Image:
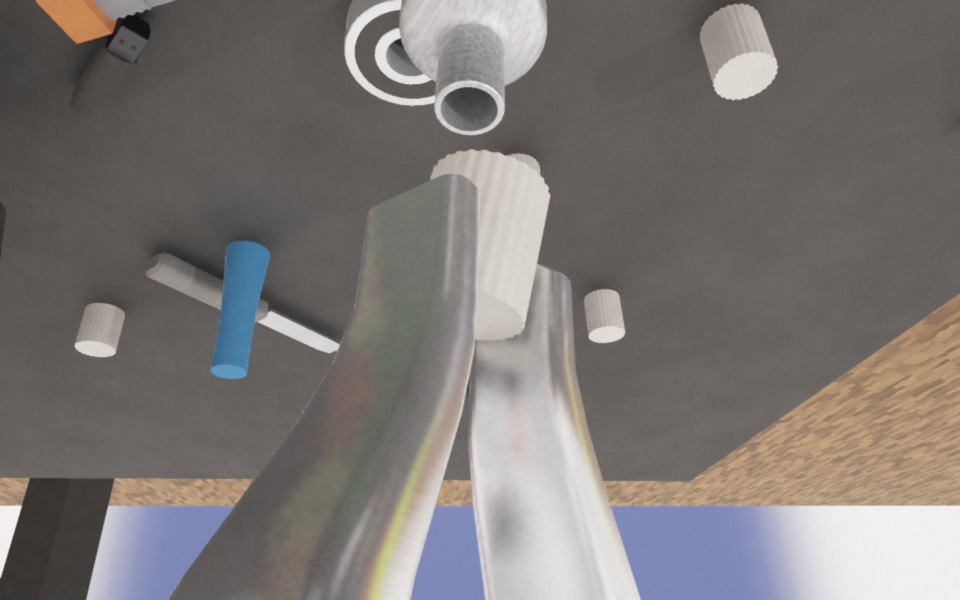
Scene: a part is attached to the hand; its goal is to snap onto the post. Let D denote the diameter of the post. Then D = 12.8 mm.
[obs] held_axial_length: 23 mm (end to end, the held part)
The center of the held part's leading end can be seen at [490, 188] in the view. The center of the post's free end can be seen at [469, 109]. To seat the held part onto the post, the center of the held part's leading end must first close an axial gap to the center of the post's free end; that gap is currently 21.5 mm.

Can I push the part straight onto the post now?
Not yet. Tilt the part's tail end 10° right and 8° closer to the camera, pivoting on its leading end. Move the part 4.1 mm left and 3.3 mm farther from the camera. Then slide it straight on.
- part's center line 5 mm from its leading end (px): [484, 214]
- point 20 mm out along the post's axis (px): [465, 193]
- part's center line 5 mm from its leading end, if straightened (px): [489, 212]
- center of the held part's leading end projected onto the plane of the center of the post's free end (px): [492, 96]
